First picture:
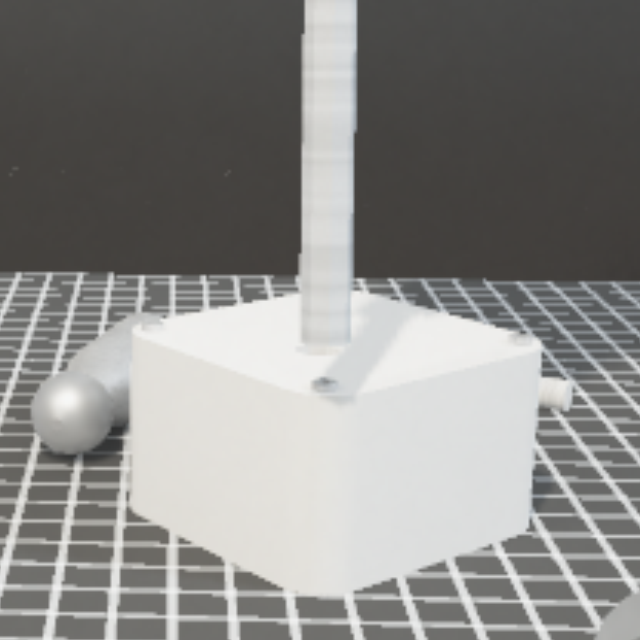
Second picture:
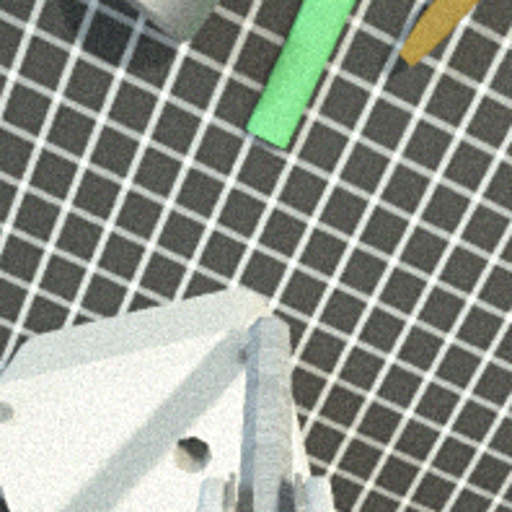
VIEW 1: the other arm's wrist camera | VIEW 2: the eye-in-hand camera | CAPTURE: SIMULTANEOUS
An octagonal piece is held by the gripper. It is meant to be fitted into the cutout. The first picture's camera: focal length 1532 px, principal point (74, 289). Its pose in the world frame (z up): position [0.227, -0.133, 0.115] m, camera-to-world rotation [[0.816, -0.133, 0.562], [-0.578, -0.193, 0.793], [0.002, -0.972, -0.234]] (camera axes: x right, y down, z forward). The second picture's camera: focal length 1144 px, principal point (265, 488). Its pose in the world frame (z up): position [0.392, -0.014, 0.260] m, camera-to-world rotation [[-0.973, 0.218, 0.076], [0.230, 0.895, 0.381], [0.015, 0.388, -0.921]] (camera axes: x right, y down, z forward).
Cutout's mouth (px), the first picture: (317, 349)
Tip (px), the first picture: (325, 342)
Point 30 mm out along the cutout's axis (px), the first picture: (324, 191)
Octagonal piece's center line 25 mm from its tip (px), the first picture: (327, 190)
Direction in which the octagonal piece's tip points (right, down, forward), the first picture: [0.01, 0.99, 0.14]
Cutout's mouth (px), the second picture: (191, 455)
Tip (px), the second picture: (269, 335)
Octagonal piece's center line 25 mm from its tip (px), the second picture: (268, 386)
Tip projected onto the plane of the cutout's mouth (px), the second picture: (268, 321)
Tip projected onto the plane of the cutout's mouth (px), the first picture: (322, 402)
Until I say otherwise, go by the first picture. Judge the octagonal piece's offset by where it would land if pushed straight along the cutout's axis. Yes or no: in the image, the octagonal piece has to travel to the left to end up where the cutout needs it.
Yes
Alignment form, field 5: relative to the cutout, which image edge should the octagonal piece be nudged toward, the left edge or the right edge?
Left edge
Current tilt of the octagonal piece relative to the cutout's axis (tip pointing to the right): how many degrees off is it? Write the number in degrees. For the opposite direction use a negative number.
1
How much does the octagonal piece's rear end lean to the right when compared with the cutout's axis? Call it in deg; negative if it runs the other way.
-1
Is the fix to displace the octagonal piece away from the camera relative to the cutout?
Yes
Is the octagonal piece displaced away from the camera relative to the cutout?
No
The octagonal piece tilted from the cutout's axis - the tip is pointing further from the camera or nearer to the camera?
Nearer
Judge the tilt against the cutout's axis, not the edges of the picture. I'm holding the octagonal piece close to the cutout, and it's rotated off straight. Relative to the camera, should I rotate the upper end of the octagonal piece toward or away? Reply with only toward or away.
toward
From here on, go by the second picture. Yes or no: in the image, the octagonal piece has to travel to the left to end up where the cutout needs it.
Yes
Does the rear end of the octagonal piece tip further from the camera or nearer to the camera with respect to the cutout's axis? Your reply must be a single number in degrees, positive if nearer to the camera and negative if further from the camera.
-5
